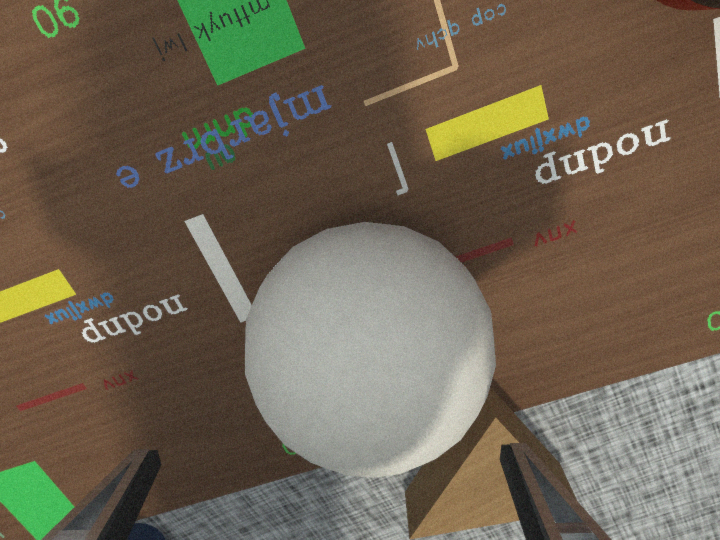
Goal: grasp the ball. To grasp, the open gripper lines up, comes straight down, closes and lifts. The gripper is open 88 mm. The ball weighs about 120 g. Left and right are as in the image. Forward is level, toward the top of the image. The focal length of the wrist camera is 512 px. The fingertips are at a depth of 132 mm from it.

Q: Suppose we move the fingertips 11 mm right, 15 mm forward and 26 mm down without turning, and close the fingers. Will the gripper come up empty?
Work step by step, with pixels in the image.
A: Open fingertips: (221, 352) and (520, 347)
Their height above the table: 39 mm
Way in: clear.
The fingers overlap it by 34 mm from their tips.
Width at the pads: 72 mm
Once gripped, the pads press on it about 10° from head-on.
Weight: about 120 g
Center of mass: (369, 345), 1 mm horizontally from the middle of where it's gripped
The pads can hold that.
Answer: No
